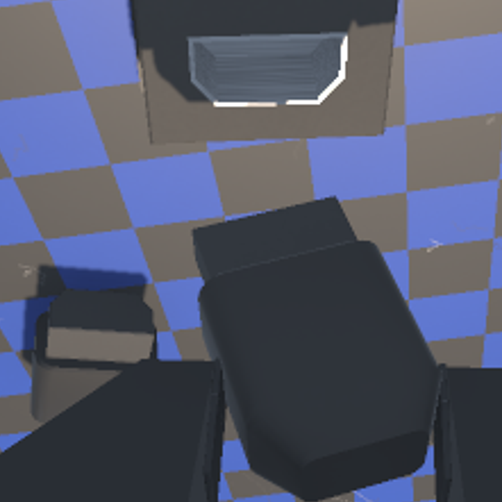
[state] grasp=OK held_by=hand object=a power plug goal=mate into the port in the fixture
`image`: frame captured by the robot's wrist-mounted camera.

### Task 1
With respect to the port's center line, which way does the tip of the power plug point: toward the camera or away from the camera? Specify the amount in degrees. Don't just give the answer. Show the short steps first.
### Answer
If it were straight, the power plug would be seen about 45° from end-on
It's seen about 47° from end-on
Its back end leans 47 - 45 = 2° away from the camera, so its tip points toward the camera
Answer: toward, 2°

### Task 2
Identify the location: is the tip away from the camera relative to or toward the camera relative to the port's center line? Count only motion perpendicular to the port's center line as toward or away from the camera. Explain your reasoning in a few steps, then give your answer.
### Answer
Tip at [265, 237], port at [268, 71]
Gap along the axis ≈ 19.1 mm
Pushed straight in, it lands at [254, 132]
Its miss has a component of 59.3 px away from the camera
Scale that way ≈ 6.53 px/mm
Offset = 59.3 / 6.53 = 9.1 mm
Answer: away

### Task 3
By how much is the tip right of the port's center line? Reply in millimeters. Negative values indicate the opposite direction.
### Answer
-2.6

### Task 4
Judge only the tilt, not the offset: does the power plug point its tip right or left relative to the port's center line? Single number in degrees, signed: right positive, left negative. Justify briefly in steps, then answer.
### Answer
Tip at [265, 237]
30 mm back along its center line: [350, 433]
If it were straight, that would be at [286, 443]
The difference has a component of 64.7 px right
At about 9.59 px/mm, that's 64.7 / 9.59 = 6.7 mm
Its back end leans asin(6.7 / 30) = 13° that way, so its tip points left
Answer: -13

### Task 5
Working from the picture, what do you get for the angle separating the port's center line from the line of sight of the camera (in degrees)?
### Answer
37°

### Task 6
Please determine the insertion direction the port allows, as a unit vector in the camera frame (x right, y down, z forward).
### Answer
[-0.10, -0.81, 0.57]

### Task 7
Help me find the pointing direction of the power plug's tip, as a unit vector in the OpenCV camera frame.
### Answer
[-0.33, -0.78, 0.53]
